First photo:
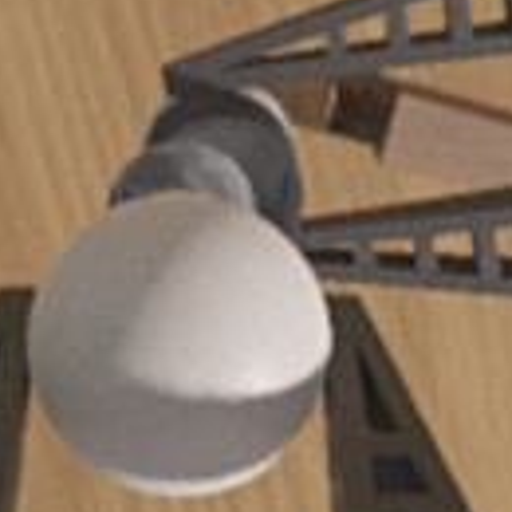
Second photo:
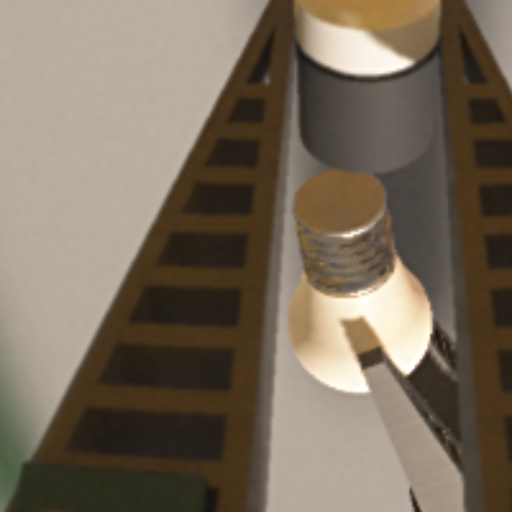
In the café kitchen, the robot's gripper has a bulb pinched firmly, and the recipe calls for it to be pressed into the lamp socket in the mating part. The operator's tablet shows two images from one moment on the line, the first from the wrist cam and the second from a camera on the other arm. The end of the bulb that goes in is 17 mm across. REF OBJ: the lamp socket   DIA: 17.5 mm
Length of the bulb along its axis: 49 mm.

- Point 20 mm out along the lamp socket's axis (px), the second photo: (364, 218)
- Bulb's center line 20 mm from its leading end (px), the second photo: (351, 273)
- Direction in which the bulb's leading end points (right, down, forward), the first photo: [0.02, -0.37, 0.93]
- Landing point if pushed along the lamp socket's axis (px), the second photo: (338, 112)
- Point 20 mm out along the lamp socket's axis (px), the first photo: (223, 241)
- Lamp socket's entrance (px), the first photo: (220, 197)
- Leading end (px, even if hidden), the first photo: (179, 209)
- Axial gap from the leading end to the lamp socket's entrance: 19.8 mm
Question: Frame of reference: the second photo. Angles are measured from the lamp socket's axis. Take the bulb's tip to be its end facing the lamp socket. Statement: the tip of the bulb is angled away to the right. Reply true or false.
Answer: false
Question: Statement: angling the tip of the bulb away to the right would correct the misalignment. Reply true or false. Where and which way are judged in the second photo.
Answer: true
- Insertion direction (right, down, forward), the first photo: [0.02, -0.27, 0.96]
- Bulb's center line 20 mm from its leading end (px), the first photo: (179, 280)
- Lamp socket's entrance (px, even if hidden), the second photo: (365, 130)
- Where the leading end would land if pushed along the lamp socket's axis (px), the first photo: (181, 169)
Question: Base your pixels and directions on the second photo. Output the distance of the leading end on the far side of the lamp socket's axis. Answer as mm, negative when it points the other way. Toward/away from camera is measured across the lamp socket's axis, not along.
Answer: 4.4
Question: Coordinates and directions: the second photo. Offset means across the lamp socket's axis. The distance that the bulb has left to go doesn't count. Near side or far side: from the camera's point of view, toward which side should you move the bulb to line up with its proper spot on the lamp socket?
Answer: Near side
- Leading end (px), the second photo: (339, 199)
